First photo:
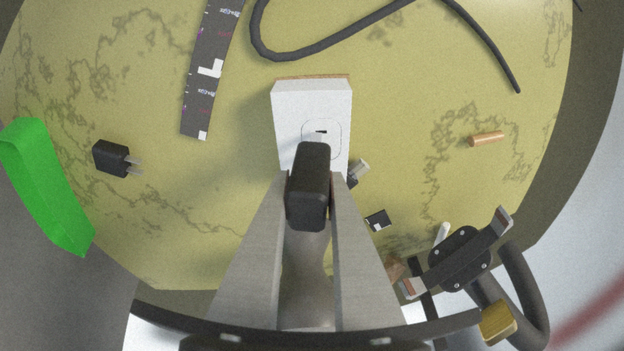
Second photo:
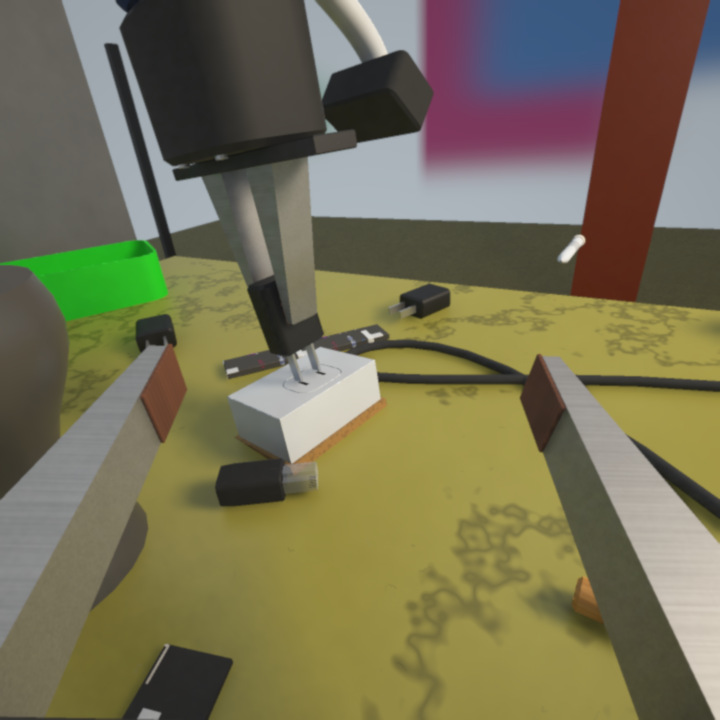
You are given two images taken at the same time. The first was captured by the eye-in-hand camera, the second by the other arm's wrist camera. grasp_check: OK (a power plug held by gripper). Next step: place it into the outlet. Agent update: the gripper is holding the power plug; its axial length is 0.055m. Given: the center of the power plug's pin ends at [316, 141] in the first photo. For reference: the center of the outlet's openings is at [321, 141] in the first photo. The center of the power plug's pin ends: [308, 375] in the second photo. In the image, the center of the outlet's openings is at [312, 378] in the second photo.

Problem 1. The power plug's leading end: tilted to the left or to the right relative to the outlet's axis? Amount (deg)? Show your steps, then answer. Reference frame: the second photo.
Leading end at [308, 375]
30 mm back along its center line: [291, 324]
If it were straight, that would be at [297, 323]
The difference has a component of 6.0 px to the left
At about 1.97 px/mm, that's 6.0 / 1.97 = 3.0 mm
Its rear end leans asin(3.0 / 30) = 6° that way, so its leading end points to the right
So: right, 6°

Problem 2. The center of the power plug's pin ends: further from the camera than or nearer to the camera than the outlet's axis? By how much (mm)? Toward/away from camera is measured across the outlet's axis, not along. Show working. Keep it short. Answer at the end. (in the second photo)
The second photo: leading end at [308, 375], outlet at [312, 378]
The first photo: leading end at [316, 141], outlet at [321, 141]
Let g be the gap along the axis, d the offset away from the second photo's camera, and s the offset to the right in the second photo
s ≈ -1.7 mm
In the second photo it looks 1.8 mm out along the axis: 0.9 g + 0.43 d = 1.8
In the first photo it looks 0.3 mm out along the axis: 0.52 g - 0.53 d - 0.67 s = 0.3
Solving: g = 0.8 mm, d = 2.4 mm
So: further, 2.4 mm

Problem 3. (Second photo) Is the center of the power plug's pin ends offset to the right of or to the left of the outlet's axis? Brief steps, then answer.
Leading end at [308, 375], outlet at [312, 378]
Gap along the axis ≈ 0.8 mm
Pushed straight in, it lands at [308, 376]
Its miss has a component of 3.2 px to the left
Scale that way ≈ 1.87 px/mm
Offset = 3.2 / 1.87 = 1.7 mm
So: left

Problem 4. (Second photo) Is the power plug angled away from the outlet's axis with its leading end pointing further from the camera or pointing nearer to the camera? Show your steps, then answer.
If it were straight, the power plug would be seen about 65° from end-on
It's seen about 67° from end-on
Its rear end leans 67 - 65 = 2° further from the camera, so its leading end points nearer to the camera
So: nearer
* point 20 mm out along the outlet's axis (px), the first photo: [322, 160]
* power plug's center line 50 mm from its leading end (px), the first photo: [307, 206]
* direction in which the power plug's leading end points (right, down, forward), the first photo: [0.10, -0.69, 0.72]
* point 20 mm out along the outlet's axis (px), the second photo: [304, 344]
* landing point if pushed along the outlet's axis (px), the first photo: [316, 141]

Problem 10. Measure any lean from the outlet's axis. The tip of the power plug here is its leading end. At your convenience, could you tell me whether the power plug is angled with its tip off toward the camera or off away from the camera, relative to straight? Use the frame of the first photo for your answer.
Toward

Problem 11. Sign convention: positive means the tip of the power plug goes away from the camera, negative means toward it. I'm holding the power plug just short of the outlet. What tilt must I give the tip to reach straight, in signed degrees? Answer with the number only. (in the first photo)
4
